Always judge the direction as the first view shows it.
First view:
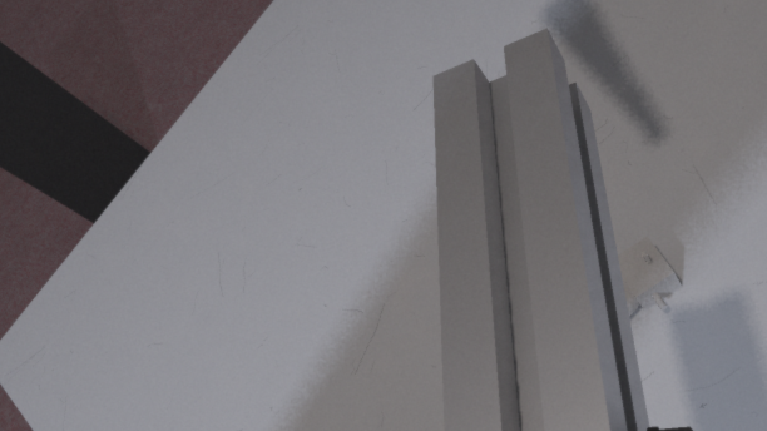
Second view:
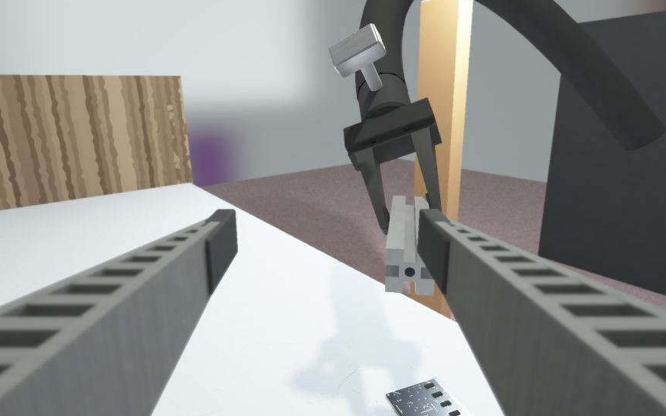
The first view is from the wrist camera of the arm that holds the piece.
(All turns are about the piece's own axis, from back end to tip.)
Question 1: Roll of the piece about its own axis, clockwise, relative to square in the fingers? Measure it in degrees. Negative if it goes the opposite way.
-20
